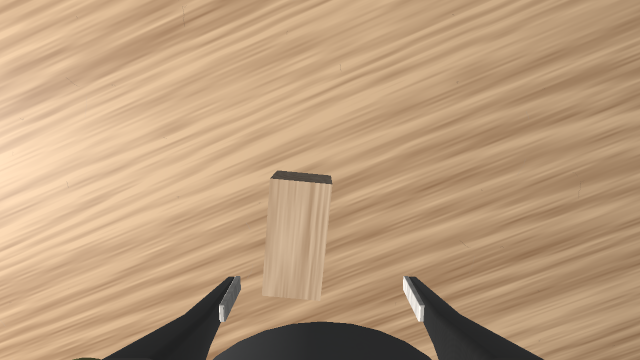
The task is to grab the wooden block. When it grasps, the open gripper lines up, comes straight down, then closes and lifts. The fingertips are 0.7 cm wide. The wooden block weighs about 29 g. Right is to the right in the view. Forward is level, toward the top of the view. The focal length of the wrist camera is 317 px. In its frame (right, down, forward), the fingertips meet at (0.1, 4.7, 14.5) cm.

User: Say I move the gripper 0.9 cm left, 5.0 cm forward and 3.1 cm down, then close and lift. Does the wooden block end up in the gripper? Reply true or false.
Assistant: false
